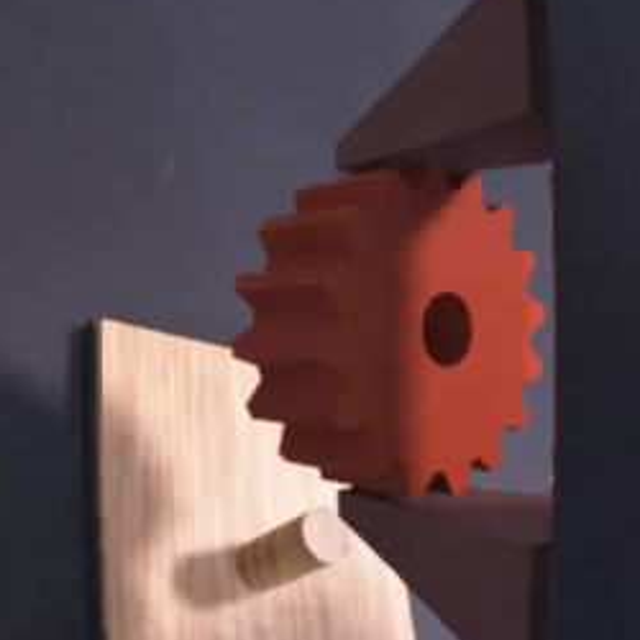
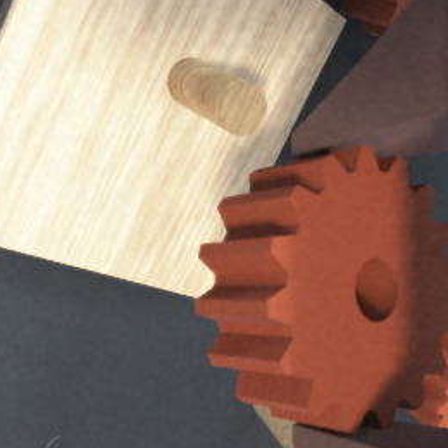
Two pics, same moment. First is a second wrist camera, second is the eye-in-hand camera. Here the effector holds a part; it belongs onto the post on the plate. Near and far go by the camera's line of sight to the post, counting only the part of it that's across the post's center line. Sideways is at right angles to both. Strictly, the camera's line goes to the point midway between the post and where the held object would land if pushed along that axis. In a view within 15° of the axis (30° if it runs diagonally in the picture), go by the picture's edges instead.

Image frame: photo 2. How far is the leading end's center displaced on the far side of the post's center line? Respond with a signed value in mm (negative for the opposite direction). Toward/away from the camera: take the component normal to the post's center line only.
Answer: 14.0
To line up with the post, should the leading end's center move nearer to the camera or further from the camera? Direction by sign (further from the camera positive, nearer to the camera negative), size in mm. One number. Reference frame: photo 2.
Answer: -14.0
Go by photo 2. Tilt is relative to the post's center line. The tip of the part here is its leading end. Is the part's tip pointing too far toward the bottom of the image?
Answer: Yes
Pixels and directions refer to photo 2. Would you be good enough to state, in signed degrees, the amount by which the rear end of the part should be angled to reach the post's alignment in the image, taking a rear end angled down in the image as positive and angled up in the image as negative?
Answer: +25°
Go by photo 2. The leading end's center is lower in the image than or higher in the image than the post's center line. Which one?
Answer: Lower
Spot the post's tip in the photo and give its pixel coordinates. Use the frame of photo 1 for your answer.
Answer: (327,534)
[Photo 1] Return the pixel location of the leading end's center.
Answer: (357,329)
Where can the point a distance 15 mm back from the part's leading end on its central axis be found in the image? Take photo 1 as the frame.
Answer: (423,329)
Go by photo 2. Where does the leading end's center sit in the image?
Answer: (302,290)
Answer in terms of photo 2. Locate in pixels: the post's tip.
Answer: (244,110)
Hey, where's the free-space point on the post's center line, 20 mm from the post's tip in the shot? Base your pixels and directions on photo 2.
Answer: (301,139)
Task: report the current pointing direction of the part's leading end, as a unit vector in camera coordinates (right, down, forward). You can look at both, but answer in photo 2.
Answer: [-0.68, 0.00, 0.73]
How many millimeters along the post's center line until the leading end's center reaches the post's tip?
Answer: 28.3 mm
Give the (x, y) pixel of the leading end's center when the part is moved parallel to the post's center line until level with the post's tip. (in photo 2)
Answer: (228,234)
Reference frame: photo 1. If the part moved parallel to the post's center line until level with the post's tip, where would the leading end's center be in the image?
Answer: (264,397)
